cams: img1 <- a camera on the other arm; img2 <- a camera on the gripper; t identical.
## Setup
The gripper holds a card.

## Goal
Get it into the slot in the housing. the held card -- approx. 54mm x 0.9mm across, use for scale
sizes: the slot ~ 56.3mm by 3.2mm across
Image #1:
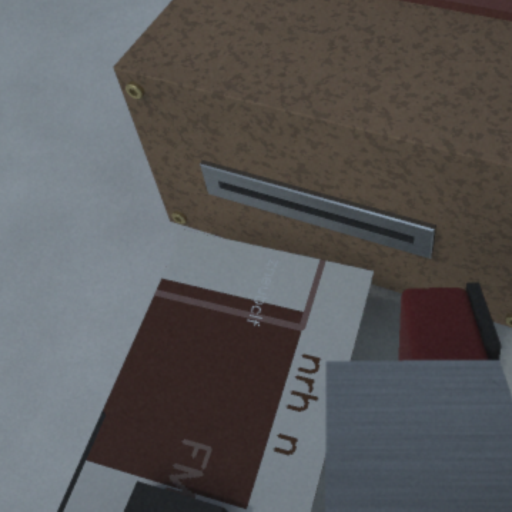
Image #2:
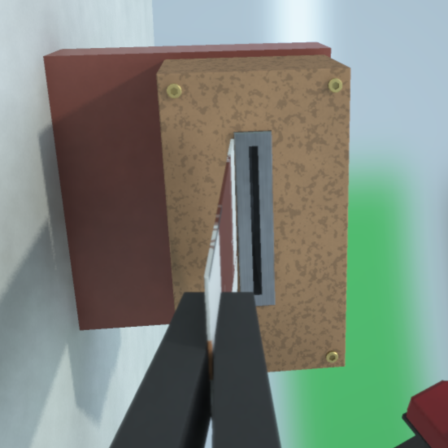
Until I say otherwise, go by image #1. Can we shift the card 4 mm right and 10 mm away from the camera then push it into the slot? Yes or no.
No. That move goes the wrong way. Swing the card's tail end 7° left and 4° towards the camera, pivoting on its tip. Shift the card 4 mm right and 10 mm towards the camera. Then slide it straight in.
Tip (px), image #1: (275,250)
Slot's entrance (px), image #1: (312,211)
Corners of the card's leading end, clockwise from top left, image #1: (188,230), (368,269), (368,271), (188,231)
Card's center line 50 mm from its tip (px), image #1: (209,438)
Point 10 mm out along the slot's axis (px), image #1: (297,240)
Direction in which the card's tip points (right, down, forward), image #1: [0.27, -0.80, 0.54]
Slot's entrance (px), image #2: (255,223)
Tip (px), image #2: (234,215)
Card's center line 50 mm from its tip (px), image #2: (223,295)
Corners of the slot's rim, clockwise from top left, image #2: (248,146), (258,145), (262,294), (253,295)
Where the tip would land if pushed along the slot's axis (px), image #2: (233,206)
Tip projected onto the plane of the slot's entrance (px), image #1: (290,221)
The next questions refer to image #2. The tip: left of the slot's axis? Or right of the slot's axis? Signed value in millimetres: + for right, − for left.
-7
